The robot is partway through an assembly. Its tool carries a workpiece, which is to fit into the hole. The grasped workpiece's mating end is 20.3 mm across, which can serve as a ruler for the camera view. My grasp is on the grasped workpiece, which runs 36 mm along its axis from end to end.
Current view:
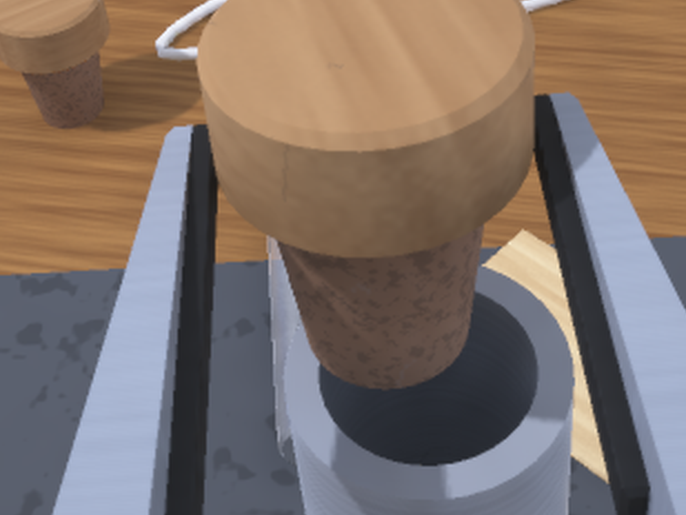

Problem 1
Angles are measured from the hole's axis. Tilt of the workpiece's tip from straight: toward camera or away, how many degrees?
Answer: Toward, 3°
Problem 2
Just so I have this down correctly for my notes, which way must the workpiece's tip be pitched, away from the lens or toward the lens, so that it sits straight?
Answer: Away
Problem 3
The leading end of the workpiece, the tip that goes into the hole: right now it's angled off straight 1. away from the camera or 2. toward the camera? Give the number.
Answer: 2
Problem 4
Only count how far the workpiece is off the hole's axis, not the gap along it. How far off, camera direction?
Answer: 5.3 mm too far from the camera.
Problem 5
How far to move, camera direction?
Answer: 5.3 mm toward the camera.
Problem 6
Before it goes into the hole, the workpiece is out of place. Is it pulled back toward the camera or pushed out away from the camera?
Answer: Pushed out
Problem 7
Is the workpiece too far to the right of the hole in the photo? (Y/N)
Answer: N
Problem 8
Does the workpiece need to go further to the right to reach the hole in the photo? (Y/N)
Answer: Y
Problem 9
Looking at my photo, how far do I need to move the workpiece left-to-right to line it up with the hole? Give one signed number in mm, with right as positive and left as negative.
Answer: +3.6 mm
